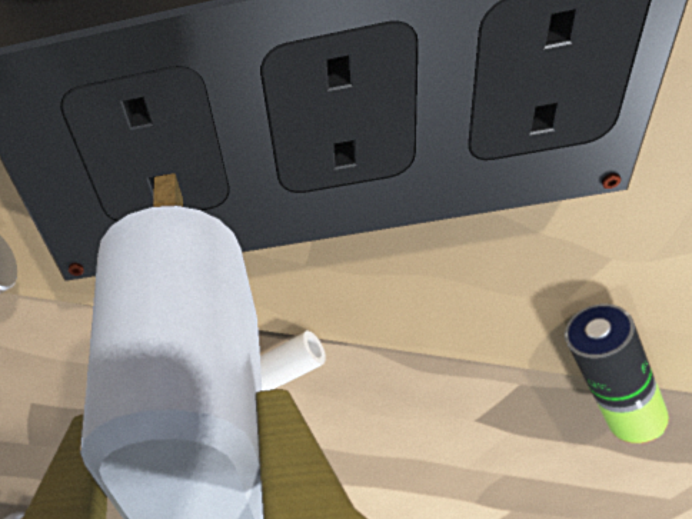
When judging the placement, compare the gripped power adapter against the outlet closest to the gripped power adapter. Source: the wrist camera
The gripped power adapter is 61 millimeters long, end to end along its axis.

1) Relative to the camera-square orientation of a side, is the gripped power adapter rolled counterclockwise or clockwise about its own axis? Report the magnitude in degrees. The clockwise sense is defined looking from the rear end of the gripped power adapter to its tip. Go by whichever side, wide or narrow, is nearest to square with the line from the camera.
Counterclockwise, 13 degrees

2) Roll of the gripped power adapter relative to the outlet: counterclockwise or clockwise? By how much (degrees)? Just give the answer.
0 degrees

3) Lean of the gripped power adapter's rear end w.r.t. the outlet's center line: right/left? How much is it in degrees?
0 degrees

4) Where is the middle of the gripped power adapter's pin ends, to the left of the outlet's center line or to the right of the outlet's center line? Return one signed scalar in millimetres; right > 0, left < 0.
7.3

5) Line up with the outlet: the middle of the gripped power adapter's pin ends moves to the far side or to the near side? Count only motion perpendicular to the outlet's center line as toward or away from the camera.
Far side

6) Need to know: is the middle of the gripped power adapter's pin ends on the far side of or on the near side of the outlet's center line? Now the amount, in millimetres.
Near side, 8.1 mm
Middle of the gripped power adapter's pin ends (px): (181, 227)
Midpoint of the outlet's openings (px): (149, 152)
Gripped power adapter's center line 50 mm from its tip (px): (182, 442)
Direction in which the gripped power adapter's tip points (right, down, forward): [-0.01, -0.82, 0.58]
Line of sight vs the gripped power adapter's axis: 44 degrees
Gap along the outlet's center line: 33.4 mm
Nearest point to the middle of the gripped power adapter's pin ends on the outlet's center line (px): (146, 255)
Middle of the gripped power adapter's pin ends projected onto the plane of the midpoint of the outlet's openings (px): (181, 124)
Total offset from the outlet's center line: 10.9 mm
